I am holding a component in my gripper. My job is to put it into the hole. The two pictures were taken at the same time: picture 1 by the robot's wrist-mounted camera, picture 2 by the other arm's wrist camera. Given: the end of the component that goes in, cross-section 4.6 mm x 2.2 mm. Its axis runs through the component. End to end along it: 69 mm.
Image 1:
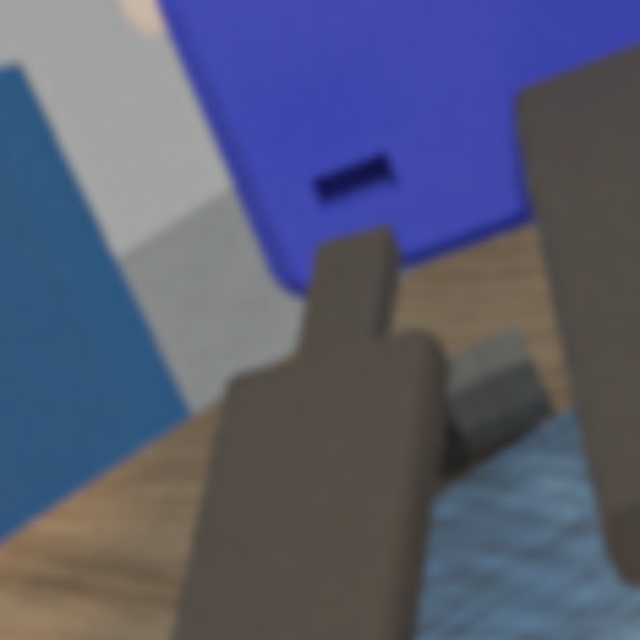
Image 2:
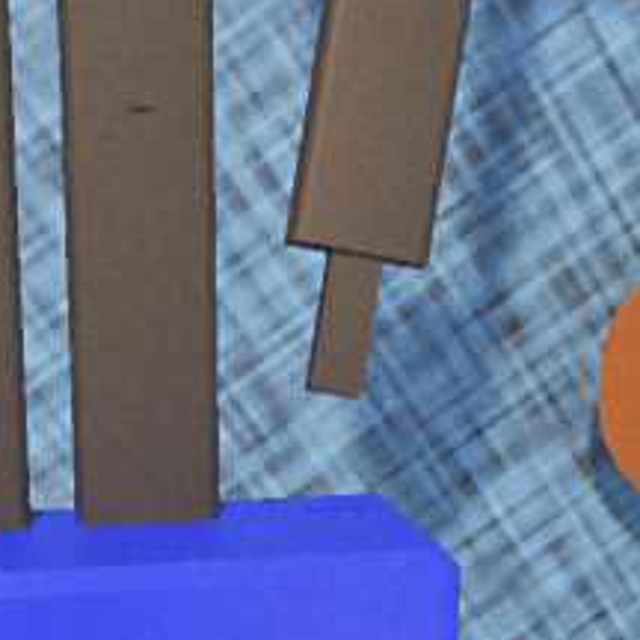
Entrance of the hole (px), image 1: (355, 183)
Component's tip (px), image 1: (360, 245)
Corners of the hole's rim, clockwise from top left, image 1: (309, 179), (386, 150), (401, 187), (324, 216)
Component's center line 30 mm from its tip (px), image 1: (299, 597)
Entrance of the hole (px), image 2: (332, 508)
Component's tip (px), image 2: (332, 394)
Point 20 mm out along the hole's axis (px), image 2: (333, 282)
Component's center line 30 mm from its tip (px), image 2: (388, 53)
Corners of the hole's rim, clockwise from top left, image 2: (301, 507), (356, 504), (363, 510), (308, 513)
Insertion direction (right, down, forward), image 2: [0.02, 0.97, 0.24]
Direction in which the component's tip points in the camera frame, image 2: [-0.16, 0.99, 0.02]
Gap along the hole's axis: 10 mm
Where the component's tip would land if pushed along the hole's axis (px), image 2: (331, 508)
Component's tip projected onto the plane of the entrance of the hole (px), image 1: (355, 183)
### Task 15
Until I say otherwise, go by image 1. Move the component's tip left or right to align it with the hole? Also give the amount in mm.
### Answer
0 mm
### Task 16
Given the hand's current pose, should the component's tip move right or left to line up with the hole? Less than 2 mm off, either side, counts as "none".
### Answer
none
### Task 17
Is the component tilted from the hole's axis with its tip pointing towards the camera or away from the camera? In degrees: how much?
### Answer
Towards, 14°
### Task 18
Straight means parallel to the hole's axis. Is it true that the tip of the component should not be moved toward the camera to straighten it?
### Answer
Yes
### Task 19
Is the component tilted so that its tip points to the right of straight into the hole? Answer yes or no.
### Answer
yes
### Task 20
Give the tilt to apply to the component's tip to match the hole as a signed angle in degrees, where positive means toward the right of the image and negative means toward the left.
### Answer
-8°
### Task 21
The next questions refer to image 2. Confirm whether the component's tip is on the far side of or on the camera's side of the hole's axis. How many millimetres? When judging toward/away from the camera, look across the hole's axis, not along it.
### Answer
0 mm
